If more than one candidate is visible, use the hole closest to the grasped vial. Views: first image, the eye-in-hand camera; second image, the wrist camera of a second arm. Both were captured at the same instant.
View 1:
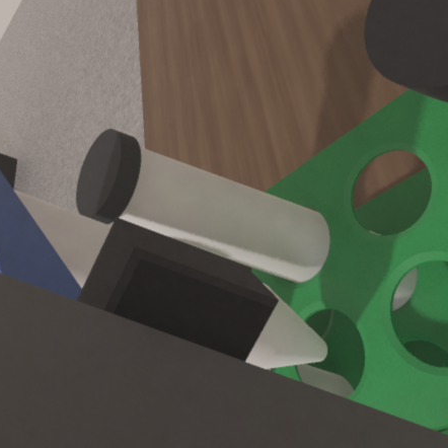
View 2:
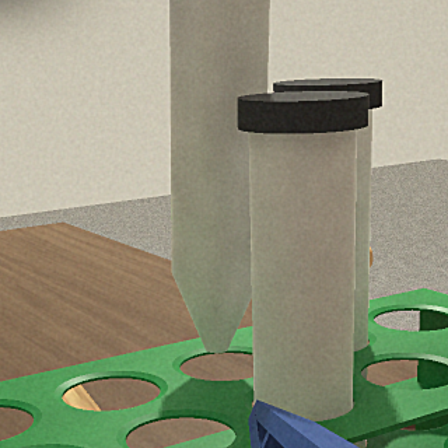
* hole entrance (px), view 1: (324, 352)
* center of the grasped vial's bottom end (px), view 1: (319, 350)
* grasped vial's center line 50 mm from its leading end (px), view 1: (158, 291)
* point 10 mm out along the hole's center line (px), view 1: (294, 342)
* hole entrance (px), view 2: (225, 362)
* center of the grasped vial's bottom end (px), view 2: (216, 349)
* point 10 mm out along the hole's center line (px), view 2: (224, 327)
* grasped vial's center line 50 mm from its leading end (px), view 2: (218, 165)
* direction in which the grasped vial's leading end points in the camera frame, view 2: [-0.01, 0.93, 0.36]
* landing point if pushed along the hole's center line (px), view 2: (217, 363)
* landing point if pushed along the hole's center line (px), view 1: (331, 354)

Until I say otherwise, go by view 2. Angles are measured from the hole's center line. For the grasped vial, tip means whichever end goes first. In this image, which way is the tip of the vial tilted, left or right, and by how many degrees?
Left, 2 degrees

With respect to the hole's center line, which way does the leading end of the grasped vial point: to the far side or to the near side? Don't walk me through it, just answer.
far side

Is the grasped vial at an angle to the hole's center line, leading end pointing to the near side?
no
